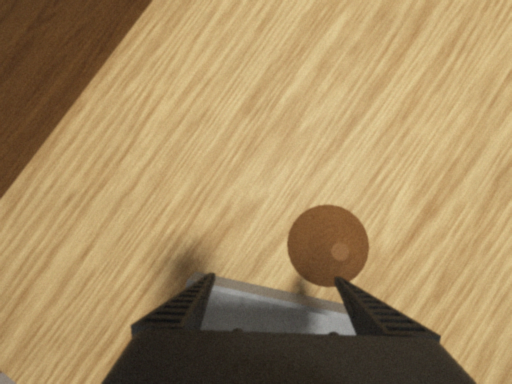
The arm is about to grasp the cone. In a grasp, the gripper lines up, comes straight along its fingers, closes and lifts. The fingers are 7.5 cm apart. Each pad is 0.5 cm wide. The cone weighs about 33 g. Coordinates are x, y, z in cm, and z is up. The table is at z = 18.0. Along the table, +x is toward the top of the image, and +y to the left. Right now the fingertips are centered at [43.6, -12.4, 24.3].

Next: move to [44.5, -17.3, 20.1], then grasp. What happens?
It slips out of the fingers as they lift.

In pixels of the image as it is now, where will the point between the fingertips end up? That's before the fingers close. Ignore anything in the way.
[332, 252]

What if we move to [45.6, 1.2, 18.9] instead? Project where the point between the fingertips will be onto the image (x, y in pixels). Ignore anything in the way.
[115, 237]

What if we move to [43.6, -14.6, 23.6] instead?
[308, 275]

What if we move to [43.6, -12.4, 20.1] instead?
[271, 263]

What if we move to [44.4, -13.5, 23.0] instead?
[289, 261]
